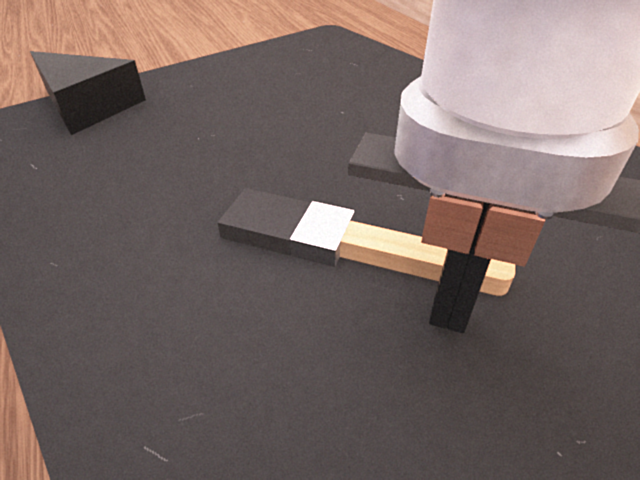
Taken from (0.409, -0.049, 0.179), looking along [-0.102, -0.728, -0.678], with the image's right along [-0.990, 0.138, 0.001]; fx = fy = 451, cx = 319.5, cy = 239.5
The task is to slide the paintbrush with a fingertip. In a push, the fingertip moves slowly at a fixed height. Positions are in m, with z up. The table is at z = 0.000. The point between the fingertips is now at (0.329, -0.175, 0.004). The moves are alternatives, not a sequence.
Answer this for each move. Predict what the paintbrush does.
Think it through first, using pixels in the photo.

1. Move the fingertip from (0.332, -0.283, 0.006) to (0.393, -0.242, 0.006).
Center of mass: (343, 237)
Path: (387, 183) to (301, 233)
Looking along the push, its line passes 0.019 m right of the center of mass.
Pushing on the right turns it counterclockwise.
Answer: It slides, and turns counterclockwise by about 15° (seen from above).

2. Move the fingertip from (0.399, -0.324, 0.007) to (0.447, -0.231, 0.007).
Center of mass: (343, 237)
Path: (280, 155) to (204, 253)
Looking along the push, its line passes 0.067 m right of the center of mass.
Pushing on the right turns it counterclockwise.
Answer: It slides, and turns counterclockwise by about 35° (seen from above).

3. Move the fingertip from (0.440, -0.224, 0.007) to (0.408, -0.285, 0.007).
Center of mass: (343, 237)
Path: (218, 262) to (270, 190)
Looking along the push, its line passes 0.057 m left of the center of mass.
Pushing on the left turns it clockwise.
Answer: It slides, and turns clockwise by about 30° (seen from above).

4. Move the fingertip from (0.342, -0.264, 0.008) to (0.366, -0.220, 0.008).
Center of mass: (343, 237)
Path: (378, 200) to (356, 253)
Looking along the push, its line passes 0.011 m left of the center of mass.
Pushing on the left turns it clockwise.
Answer: It slides, and turns clockwise by about 20° (seen from above).

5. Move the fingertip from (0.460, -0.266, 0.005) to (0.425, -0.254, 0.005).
Center of mass: (343, 237)
Path: (186, 218) to (245, 225)
The line of the push goes through the center of mass.
That leaves almost no lever to turn it.
Answer: It slides along with almost no turn.
